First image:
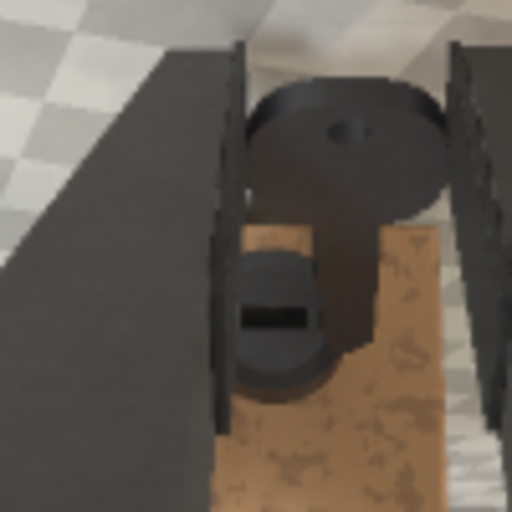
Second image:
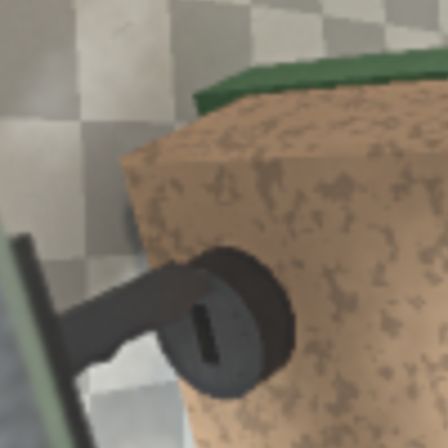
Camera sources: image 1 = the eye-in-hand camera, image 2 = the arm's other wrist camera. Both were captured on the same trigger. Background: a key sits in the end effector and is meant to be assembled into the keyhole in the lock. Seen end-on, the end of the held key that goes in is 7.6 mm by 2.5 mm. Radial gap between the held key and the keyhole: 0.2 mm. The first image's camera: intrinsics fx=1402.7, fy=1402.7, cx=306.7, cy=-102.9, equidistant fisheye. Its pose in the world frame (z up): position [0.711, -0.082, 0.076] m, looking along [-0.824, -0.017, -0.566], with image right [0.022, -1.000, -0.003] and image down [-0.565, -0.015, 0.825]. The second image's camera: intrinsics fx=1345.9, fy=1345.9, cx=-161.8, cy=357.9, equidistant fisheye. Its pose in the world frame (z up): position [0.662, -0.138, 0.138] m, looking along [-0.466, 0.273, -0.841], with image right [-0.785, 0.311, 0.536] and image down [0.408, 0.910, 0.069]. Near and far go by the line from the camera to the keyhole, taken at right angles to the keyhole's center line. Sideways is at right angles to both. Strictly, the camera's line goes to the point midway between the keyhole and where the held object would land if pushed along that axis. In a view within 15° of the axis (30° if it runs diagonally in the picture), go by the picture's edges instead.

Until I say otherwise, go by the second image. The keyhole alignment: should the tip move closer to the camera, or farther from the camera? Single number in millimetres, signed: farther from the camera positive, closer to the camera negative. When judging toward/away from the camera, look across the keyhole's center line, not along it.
6.8
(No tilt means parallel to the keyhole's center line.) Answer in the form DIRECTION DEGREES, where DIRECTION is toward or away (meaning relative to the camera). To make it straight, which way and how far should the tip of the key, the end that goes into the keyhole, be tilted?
away 13
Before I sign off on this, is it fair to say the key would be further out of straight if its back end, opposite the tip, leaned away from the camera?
Yes
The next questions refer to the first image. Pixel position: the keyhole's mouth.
[273, 317]
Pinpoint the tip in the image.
[340, 344]
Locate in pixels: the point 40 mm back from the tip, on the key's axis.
[348, 134]
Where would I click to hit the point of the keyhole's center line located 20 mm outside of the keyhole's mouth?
[273, 262]
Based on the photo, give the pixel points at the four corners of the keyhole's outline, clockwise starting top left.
[239, 305], [307, 306], [307, 330], [239, 329]
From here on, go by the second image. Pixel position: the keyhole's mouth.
[205, 334]
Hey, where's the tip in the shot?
[204, 281]
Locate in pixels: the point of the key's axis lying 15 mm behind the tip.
[103, 330]
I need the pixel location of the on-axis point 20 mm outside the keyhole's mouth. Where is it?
[96, 403]
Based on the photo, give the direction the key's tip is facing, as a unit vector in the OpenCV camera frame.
[0.88, -0.40, 0.25]
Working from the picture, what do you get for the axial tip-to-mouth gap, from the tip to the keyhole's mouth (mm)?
1.6 mm
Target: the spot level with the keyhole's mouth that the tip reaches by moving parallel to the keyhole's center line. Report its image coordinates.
[213, 276]
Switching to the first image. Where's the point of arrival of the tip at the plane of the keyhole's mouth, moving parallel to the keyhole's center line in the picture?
[339, 348]
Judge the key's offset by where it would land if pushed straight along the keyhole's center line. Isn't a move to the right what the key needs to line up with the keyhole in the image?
No
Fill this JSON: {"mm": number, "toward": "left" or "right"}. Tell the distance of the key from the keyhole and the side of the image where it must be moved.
{"mm": 8.2, "toward": "left"}
